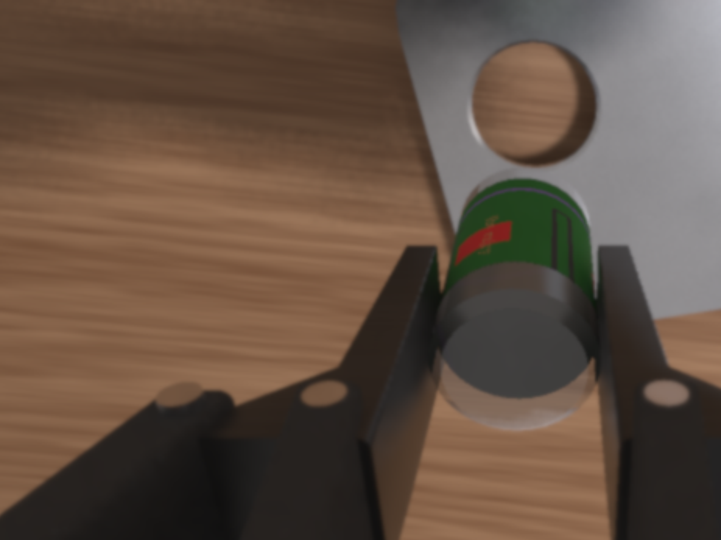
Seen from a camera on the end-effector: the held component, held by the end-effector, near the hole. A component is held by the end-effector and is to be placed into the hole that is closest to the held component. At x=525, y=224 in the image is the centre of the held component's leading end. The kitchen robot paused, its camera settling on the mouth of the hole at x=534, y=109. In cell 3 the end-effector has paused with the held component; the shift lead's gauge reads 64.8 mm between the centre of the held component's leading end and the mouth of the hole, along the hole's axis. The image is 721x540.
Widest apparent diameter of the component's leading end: 108 px
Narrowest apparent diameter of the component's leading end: 98 px
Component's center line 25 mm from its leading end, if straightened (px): x=520, y=286
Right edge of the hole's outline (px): x=596, y=115
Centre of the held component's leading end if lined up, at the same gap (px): x=525, y=209
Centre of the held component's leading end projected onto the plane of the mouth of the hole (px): x=533, y=121
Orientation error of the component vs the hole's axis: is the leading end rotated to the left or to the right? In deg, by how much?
0°
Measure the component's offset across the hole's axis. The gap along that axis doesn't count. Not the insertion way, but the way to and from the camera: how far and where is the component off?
3 mm too far from the camera
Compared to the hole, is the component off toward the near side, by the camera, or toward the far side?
Toward the far side, 3 mm.
